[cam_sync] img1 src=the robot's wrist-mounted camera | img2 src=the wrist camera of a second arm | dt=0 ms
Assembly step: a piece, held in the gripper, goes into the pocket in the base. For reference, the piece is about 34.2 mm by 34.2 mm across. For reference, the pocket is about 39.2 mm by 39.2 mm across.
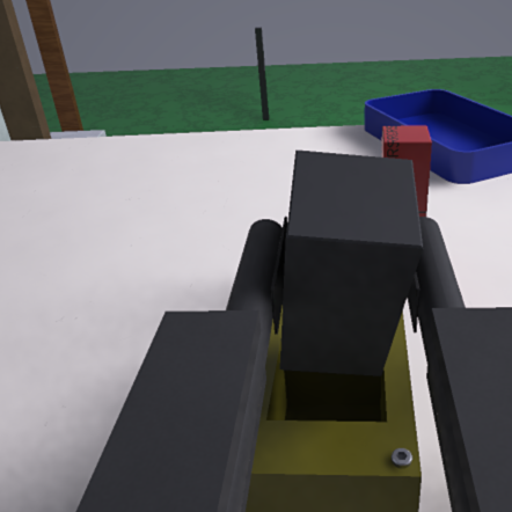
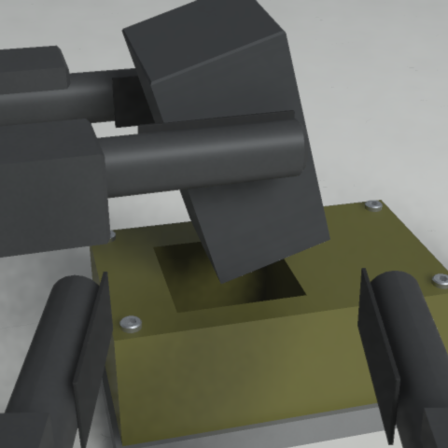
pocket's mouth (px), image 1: (329, 376)
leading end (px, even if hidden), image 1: (331, 329)
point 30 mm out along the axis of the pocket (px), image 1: (326, 309)
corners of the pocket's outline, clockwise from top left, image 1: (281, 338), (382, 339), (387, 422), (266, 420)
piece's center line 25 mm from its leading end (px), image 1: (338, 288)
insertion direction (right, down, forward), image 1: [0.02, 0.87, 0.49]
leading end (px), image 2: (257, 229)
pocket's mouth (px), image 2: (226, 270)
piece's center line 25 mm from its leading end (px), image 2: (237, 164)
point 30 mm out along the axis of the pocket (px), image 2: (227, 182)
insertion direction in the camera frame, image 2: [-0.01, 0.85, 0.53]
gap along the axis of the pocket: 13.4 mm
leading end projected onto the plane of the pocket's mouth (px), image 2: (255, 267)
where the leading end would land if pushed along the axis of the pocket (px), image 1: (332, 358)

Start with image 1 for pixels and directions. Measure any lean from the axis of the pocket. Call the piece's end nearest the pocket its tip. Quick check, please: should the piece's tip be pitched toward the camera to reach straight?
Yes

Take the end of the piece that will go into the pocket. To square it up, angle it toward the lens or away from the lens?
Toward the lens

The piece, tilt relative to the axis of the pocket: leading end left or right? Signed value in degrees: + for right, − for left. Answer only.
-6

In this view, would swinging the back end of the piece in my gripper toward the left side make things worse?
No

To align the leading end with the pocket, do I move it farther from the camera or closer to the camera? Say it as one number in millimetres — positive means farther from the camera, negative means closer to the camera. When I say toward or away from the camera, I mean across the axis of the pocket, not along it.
-9.3

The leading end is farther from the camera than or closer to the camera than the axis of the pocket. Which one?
farther
